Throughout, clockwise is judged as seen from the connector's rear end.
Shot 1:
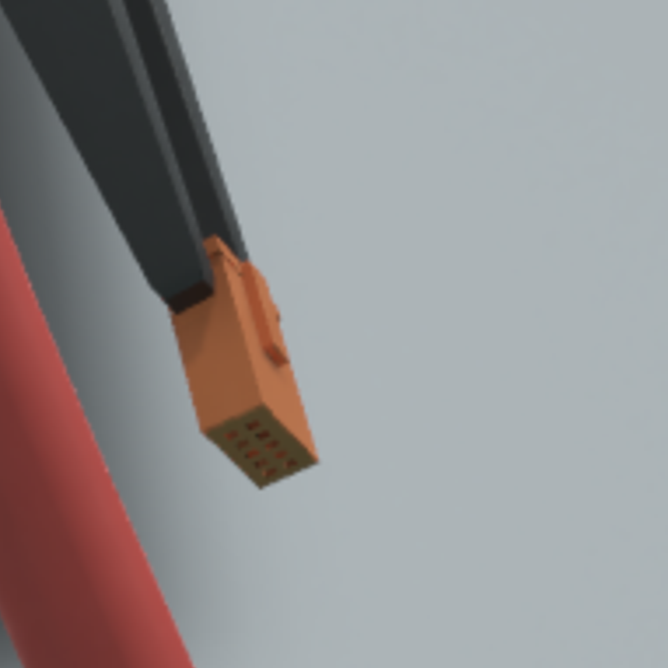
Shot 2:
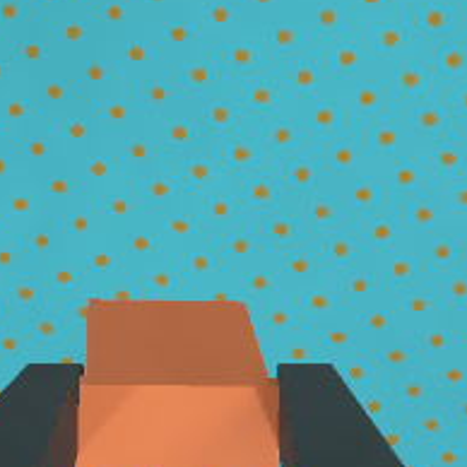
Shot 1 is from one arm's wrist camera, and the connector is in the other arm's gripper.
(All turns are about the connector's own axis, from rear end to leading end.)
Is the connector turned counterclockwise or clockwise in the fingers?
Clockwise
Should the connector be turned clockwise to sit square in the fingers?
No
